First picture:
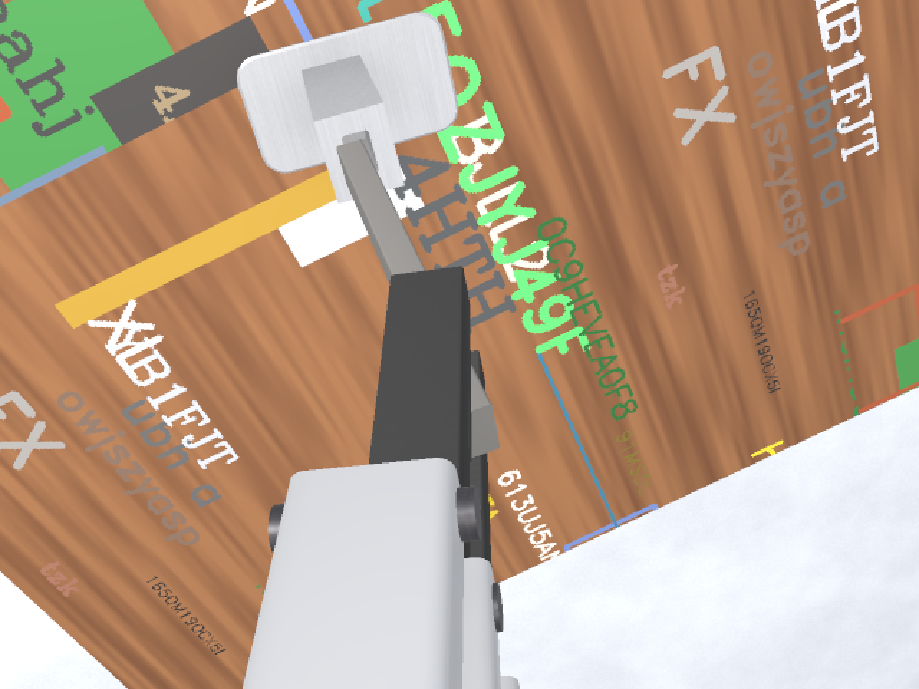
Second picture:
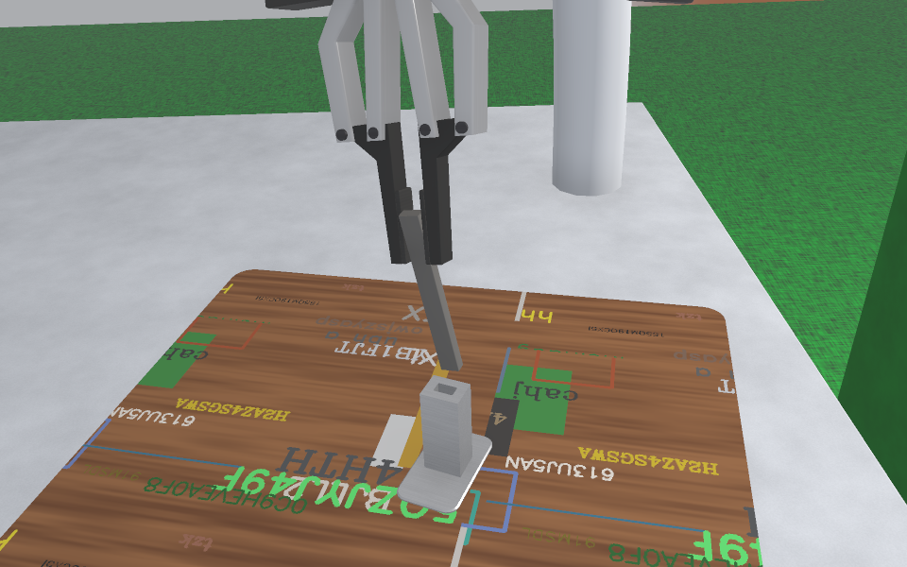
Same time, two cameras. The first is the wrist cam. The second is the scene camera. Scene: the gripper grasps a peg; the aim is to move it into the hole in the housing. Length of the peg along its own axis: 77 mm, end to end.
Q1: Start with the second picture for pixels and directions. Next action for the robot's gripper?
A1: Swing the peg's tail end 10° to the right, pivoting on its tip. Shift the peg 3 mm to the left. Then guide it straight in.
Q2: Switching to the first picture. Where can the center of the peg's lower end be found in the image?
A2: (354, 162)
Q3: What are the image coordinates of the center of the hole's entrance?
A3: (360, 154)
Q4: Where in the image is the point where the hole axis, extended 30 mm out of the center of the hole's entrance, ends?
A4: (379, 207)
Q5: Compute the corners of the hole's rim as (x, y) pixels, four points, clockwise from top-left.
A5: (340, 136), (368, 129), (379, 171), (353, 178)
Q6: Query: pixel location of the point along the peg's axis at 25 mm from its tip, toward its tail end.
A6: (384, 228)
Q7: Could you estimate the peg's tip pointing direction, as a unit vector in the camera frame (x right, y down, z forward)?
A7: [-0.29, -0.61, 0.74]
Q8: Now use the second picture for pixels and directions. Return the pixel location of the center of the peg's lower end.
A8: (452, 366)
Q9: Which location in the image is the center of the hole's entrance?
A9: (445, 389)
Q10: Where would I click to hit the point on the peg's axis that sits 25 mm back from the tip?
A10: (439, 320)
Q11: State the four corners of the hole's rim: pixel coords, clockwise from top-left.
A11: (438, 382), (457, 387), (452, 395), (433, 390)
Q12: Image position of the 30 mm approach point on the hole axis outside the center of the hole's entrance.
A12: (442, 334)
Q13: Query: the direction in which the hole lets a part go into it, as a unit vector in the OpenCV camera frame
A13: [0.03, 0.86, 0.51]
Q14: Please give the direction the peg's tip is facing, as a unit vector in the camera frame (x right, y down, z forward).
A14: [0.21, 0.85, 0.49]
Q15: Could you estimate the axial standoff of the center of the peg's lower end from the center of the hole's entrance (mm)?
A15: 12
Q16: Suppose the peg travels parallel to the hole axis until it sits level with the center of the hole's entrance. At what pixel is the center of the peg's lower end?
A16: (452, 388)
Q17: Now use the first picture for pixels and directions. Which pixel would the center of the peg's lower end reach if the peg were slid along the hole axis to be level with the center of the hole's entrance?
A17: (347, 143)
